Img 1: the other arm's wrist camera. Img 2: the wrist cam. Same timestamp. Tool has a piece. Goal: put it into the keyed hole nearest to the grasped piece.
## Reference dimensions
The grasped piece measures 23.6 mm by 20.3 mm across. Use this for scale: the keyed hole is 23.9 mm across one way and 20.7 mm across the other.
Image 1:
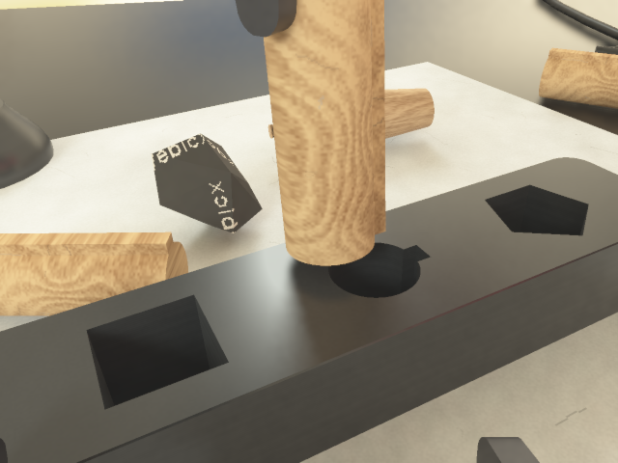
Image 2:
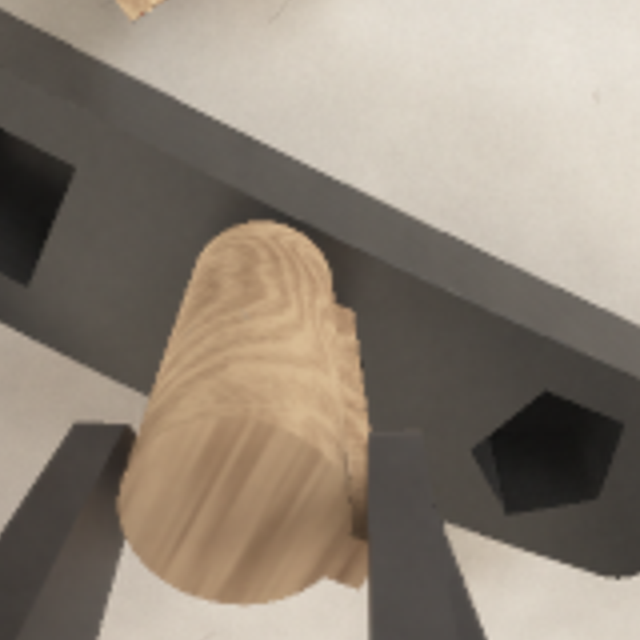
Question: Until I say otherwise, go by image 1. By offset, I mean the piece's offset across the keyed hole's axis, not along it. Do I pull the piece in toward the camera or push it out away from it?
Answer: Pull it in toward the camera, 4.4 mm.
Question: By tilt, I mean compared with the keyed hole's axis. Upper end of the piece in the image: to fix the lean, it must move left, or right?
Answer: right
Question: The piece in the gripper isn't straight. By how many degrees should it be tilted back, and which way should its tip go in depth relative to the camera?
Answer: 5°, tip away from the camera
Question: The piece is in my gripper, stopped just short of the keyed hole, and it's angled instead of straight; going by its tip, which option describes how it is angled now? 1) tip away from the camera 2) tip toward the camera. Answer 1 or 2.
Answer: 2
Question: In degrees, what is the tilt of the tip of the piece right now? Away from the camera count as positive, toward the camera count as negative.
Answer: -5°
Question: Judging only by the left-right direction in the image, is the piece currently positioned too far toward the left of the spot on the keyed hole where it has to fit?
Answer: Yes
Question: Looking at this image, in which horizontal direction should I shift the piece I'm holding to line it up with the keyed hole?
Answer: To the right.
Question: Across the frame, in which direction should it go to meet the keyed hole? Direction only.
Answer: right
